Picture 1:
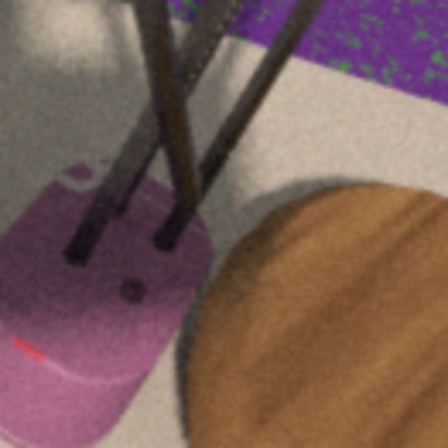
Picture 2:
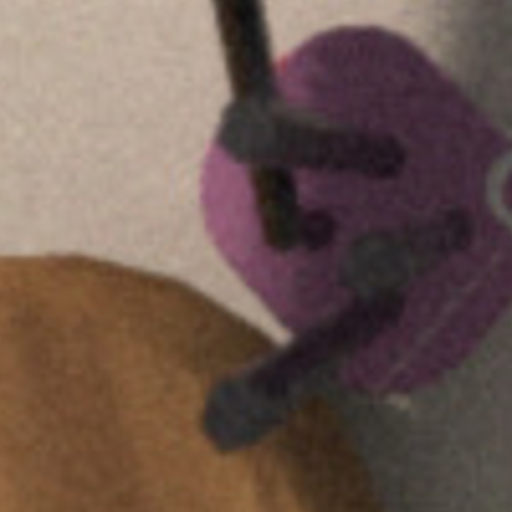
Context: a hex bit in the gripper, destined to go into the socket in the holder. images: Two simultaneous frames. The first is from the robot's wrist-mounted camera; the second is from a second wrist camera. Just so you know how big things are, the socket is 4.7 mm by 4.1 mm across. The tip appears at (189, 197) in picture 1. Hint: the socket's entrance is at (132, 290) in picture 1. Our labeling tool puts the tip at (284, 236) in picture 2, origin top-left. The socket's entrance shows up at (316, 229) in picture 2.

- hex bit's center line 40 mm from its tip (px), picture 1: (151, 10)
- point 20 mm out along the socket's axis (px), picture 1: (188, 198)
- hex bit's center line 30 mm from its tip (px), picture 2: (245, 35)
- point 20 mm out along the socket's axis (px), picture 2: (285, 234)
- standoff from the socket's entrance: 20.2 mm
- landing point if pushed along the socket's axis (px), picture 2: (316, 230)
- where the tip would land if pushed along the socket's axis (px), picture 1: (133, 290)
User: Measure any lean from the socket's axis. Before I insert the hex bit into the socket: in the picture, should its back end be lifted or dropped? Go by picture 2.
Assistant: Dropped
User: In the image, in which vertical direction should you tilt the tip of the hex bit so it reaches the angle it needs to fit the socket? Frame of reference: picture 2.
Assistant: Up
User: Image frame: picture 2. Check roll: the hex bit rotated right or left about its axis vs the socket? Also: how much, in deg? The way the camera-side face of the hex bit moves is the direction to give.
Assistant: Unclear from this view: somewhere between 9° left and 23° right. A closer look or another angle would help.
